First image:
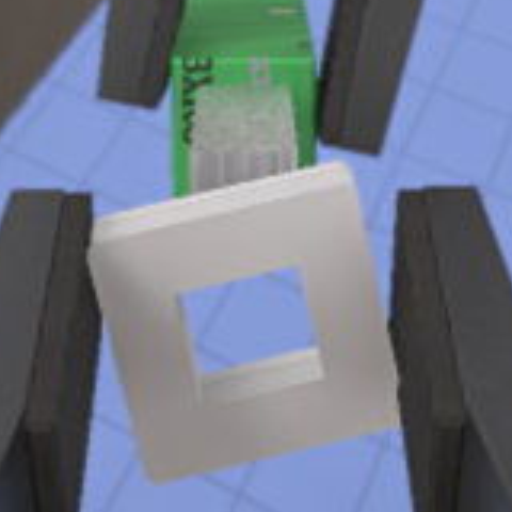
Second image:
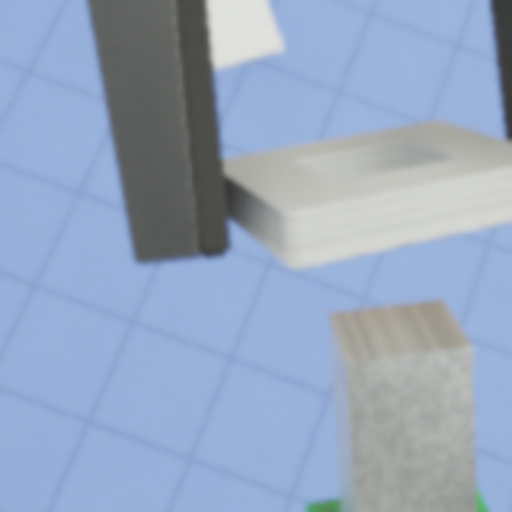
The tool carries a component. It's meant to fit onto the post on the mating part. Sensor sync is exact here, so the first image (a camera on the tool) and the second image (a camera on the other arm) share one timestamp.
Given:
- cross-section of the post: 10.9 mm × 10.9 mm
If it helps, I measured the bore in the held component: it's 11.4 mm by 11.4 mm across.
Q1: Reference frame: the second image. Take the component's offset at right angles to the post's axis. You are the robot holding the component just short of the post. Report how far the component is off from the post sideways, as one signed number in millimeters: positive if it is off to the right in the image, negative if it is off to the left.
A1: -1.2 mm
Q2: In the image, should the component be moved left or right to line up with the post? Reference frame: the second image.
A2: Right
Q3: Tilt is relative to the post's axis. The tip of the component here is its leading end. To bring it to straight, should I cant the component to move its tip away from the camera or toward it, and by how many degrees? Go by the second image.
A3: Tip away from the camera, 3.1°
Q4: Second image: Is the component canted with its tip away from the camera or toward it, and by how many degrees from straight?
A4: Tip toward the camera, 3.1°
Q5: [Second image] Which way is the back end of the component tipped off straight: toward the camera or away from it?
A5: The back end is tipped away from the camera.
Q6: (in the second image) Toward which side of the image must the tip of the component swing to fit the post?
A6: Left
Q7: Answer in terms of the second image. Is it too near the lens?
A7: No
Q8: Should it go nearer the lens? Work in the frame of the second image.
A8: Yes
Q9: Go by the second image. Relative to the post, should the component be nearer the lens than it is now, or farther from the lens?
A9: Nearer
